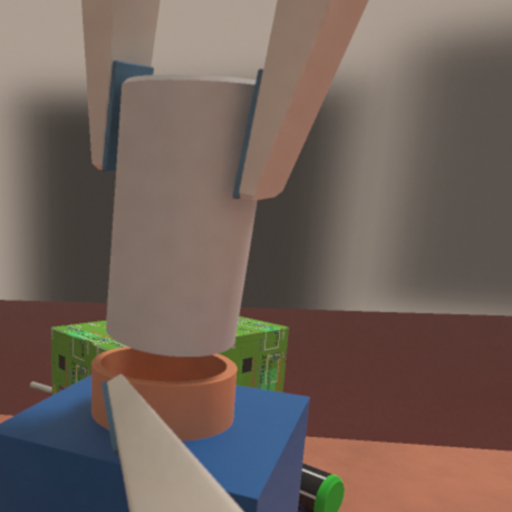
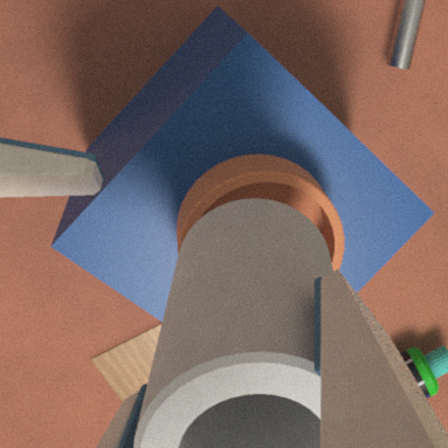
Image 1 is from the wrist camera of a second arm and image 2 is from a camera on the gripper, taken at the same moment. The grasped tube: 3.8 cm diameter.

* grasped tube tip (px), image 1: x=169, y=332
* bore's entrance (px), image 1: x=163, y=362
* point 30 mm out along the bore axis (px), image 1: x=166, y=264
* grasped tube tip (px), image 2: x=255, y=269
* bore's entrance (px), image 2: x=264, y=251
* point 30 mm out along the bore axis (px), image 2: x=282, y=304
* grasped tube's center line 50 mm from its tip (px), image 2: x=255, y=392
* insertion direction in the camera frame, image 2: [-0.26, -0.33, 0.91]
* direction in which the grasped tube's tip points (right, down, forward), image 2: [-0.13, -0.36, 0.92]
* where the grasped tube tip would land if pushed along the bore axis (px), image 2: x=250, y=253
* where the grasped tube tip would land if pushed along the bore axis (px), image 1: x=168, y=365
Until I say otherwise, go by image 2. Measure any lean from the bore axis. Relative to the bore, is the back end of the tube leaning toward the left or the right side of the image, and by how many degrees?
Toward the left side, 7 degrees
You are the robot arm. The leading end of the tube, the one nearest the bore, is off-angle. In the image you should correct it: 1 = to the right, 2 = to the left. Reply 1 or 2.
2
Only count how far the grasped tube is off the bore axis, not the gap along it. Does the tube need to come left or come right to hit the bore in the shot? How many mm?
Right, 4 mm
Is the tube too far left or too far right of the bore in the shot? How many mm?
Left, 4 mm
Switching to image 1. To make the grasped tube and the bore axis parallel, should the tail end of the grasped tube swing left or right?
left
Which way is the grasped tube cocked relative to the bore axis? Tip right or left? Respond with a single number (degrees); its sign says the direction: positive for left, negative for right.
4
